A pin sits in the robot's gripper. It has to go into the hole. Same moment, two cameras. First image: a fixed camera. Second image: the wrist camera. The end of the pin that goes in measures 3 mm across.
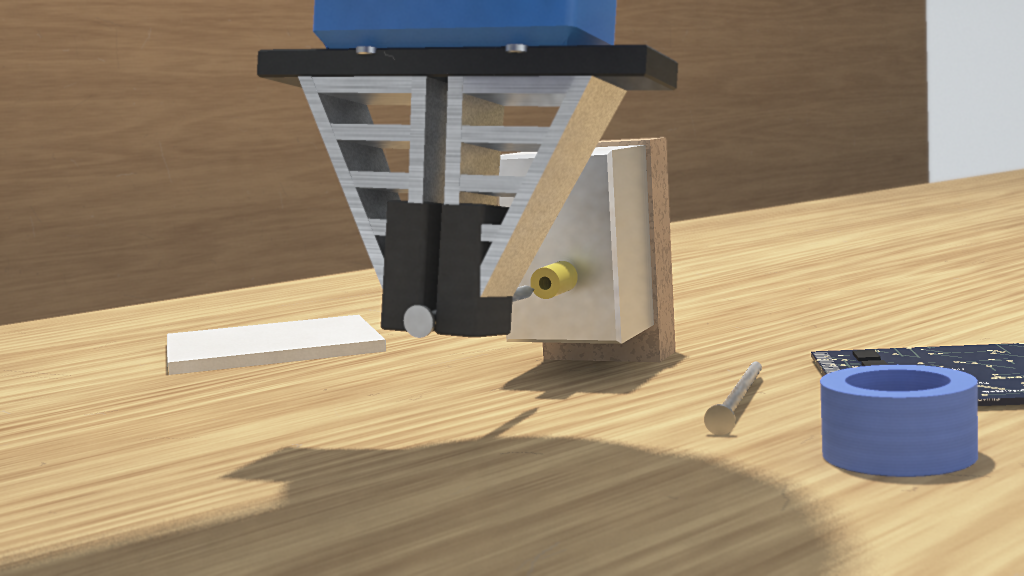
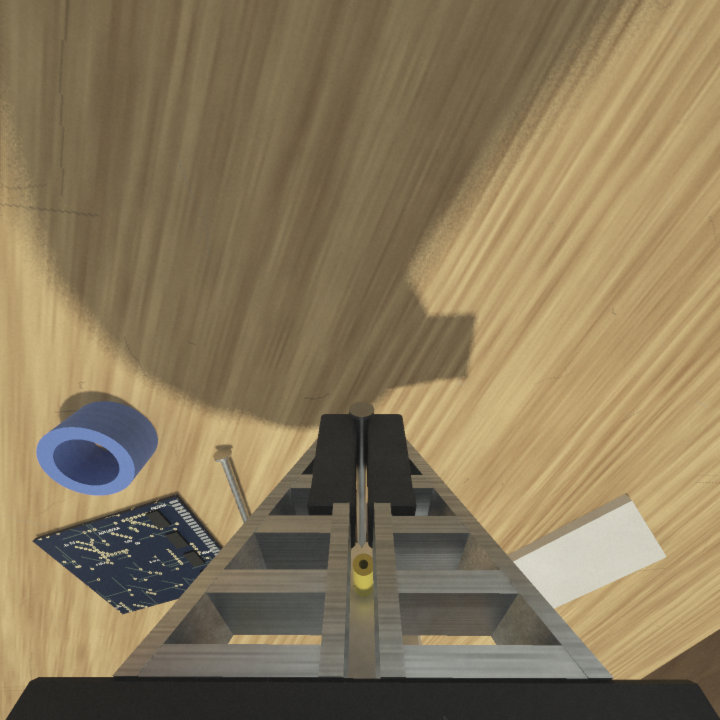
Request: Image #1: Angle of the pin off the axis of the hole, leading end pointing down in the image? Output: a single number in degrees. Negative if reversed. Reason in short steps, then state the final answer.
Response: Leading end at (533, 289)
50 mm back along its center line: (438, 315)
If it were straight, that would be at (440, 325)
The difference has a component of 10.0 px up in the image
At about 4.82 px/mm, that's 10.0 / 4.82 = 2.1 mm
Its back end leans asin(2.1 / 50) = 2° that way, so its leading end points down in the image
Answer: 2
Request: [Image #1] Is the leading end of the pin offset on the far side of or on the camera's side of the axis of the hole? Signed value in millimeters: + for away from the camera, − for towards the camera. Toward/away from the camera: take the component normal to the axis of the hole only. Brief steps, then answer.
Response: Image #1: leading end at (533, 289), hole at (545, 283)
Image #2: leading end at (361, 547), hole at (363, 564)
Let g be the gap along the axis, d the offset away from image #1's camera, and s the offset downward in image #1
s ≈ 0.4 mm
In image #1 it looks 3.2 mm out along the axis: 0.4 g + 0.92 d = 3.2
In image #2 it looks -0.6 mm across the axis (right is positive): 0.92 d - 0.39 s = -0.6
Solving: g = 9.1 mm, d = -0.5 mm
Answer: -0.5
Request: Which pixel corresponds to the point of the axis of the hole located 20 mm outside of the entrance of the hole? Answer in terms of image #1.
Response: (513, 295)
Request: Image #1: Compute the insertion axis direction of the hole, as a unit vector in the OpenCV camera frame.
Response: [0.40, -0.15, 0.90]
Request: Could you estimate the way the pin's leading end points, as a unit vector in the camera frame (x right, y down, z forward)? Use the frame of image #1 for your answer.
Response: [0.41, -0.11, 0.91]
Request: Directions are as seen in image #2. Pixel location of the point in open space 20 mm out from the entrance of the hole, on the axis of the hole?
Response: (363, 526)
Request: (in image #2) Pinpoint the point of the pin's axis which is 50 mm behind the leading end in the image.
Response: (361, 435)
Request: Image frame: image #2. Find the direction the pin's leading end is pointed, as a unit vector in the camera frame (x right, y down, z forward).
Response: [0.00, 0.89, 0.46]
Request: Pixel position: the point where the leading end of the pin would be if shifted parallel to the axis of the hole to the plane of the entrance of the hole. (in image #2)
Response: (362, 563)
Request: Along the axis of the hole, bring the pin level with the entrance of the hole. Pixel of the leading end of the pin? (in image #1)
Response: (547, 284)
